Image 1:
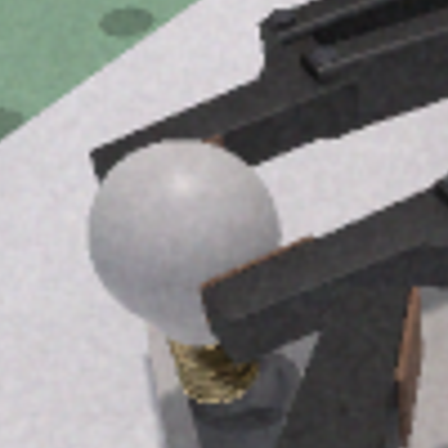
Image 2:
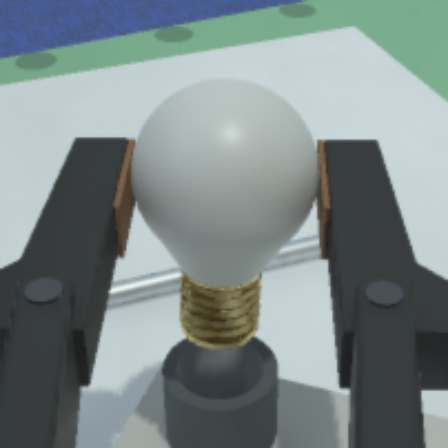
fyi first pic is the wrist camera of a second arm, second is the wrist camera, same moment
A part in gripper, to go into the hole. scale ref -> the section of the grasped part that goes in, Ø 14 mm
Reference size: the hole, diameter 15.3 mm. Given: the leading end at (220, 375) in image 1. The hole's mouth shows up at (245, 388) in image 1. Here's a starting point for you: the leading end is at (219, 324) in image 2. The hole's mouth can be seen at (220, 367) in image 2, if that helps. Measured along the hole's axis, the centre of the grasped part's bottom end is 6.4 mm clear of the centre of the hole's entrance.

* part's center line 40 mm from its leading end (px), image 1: (174, 191)
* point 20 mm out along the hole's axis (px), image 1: (228, 309)
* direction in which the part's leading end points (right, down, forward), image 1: [0.00, 0.71, 0.71]
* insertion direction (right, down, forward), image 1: [-0.02, 0.68, 0.74]
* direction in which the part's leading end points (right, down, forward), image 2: [-0.05, 0.83, 0.55]
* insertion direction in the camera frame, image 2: [0.00, 0.84, 0.54]
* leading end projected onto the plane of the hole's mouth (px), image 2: (219, 352)
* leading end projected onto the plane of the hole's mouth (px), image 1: (226, 399)
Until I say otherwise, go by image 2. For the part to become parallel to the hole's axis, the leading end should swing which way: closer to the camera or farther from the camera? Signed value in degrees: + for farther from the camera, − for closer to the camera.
0
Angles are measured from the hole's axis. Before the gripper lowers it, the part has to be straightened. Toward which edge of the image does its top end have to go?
Left
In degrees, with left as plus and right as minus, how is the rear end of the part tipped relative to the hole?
-3°
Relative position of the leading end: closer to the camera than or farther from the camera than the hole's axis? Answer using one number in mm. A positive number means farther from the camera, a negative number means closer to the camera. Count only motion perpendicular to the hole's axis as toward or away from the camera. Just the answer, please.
+3.9
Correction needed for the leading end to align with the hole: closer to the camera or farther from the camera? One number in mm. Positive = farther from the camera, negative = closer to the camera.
-3.9
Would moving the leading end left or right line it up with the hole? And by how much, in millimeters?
right, 0.1 mm
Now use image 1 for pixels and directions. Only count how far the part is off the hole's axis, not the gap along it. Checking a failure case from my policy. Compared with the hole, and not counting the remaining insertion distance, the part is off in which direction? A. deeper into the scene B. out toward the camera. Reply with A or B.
B
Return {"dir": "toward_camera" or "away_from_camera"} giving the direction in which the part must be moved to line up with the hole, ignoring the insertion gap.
{"dir": "away_from_camera"}
